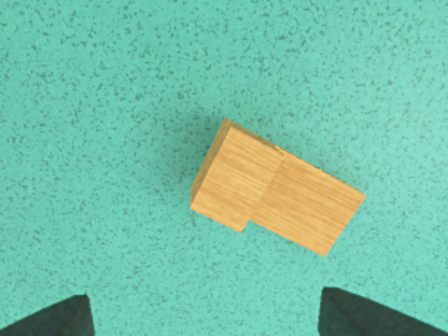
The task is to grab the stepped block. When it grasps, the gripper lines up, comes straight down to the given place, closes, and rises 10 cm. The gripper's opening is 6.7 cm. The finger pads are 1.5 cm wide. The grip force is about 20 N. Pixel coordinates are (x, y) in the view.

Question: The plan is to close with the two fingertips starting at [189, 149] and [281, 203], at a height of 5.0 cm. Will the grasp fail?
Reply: No
